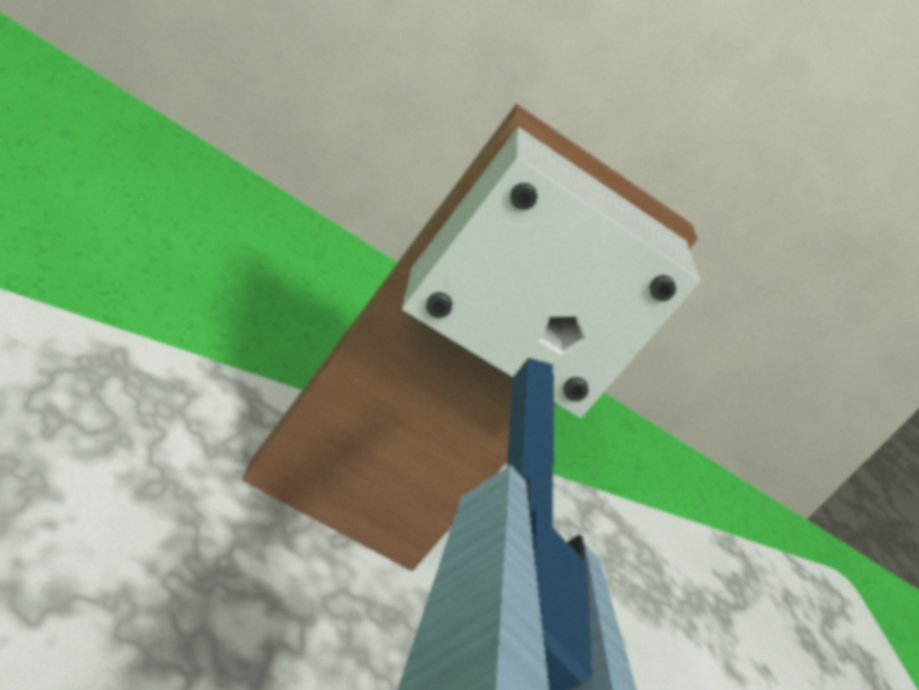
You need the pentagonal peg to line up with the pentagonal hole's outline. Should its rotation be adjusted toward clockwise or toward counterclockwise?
It should be adjusted toward counterclockwise.

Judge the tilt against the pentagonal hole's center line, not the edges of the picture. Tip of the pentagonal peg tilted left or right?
Right

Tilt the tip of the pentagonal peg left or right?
Left

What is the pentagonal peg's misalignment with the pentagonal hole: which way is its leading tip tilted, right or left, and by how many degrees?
Right, 2 degrees

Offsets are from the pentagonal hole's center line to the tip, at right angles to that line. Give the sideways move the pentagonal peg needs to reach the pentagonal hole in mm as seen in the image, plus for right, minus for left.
+6 mm

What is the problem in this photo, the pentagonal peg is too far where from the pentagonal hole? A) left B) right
A

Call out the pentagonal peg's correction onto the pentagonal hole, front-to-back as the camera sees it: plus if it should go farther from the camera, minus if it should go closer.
-1 mm
